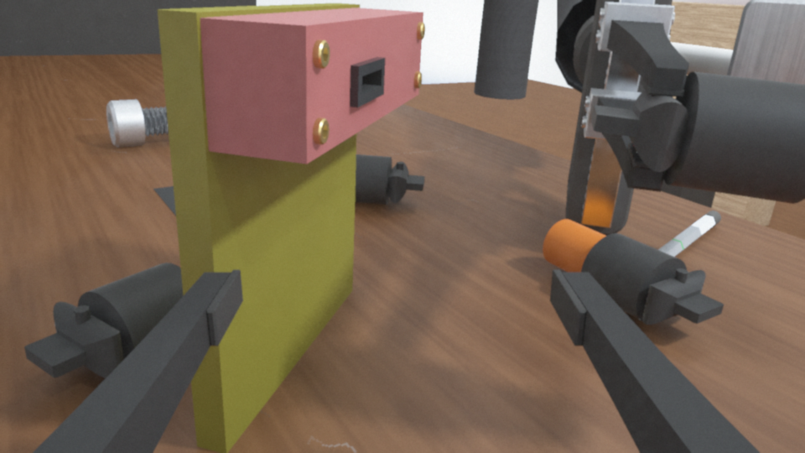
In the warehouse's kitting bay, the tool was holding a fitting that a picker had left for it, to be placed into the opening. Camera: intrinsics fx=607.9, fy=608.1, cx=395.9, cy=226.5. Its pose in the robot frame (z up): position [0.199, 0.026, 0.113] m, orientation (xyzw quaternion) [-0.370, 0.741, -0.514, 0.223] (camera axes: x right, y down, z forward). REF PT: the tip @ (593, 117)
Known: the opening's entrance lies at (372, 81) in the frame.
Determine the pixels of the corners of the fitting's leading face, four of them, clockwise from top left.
(593, 105), (597, 114), (593, 130), (590, 120)

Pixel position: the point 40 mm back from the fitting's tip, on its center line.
(778, 142)

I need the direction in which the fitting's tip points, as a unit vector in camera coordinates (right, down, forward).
[-0.96, -0.17, 0.20]

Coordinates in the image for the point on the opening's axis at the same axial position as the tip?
(598, 102)

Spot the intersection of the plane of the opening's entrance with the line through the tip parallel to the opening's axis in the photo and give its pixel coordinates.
(381, 96)

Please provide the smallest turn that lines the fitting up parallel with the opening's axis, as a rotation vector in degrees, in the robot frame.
[-1, 2, -1]

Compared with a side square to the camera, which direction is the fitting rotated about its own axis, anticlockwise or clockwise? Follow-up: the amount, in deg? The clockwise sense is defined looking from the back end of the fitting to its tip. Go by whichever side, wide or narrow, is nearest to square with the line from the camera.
Anticlockwise, 8°

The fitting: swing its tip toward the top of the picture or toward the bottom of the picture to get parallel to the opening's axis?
Down

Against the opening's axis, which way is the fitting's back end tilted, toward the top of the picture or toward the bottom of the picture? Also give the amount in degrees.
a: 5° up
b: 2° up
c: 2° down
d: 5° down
c

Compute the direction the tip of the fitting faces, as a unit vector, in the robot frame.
[0.80, 0.60, 0.04]

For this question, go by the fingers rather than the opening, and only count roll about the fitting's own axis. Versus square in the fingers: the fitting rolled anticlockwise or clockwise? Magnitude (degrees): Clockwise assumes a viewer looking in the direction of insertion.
Clockwise, 2°

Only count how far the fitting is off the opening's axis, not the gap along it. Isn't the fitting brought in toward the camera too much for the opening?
No

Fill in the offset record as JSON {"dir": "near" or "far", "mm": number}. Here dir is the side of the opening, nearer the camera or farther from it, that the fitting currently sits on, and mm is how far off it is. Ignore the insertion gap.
{"dir": "far", "mm": 8.7}

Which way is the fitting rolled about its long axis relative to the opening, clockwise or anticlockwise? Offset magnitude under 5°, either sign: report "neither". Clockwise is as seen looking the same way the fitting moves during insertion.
neither
